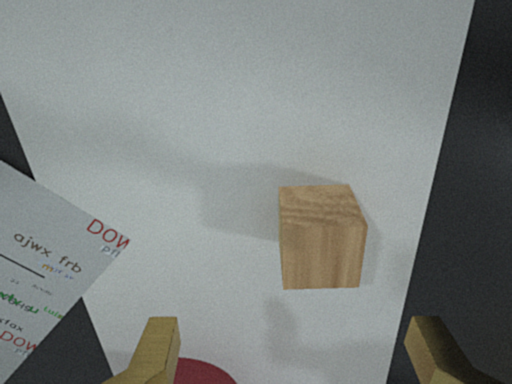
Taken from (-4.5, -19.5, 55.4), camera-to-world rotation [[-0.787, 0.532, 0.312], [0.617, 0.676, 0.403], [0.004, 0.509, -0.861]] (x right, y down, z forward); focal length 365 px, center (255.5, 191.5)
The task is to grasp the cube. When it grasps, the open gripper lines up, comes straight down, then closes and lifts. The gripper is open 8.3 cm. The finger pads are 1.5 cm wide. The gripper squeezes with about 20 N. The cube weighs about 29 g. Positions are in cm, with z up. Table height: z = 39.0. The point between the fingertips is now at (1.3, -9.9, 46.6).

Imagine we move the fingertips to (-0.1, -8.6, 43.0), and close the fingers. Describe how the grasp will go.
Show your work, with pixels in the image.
Open fingertips: (236, 267) and (420, 266)
Their height above the table: 4.0 cm
Way in: clear.
Between the pads: nothing. They close 0.3 cm short of it.
Answer: The fingers miss it, and close on air.

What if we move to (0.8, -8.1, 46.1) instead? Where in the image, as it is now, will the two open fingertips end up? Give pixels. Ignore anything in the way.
(223, 340) and (436, 340)
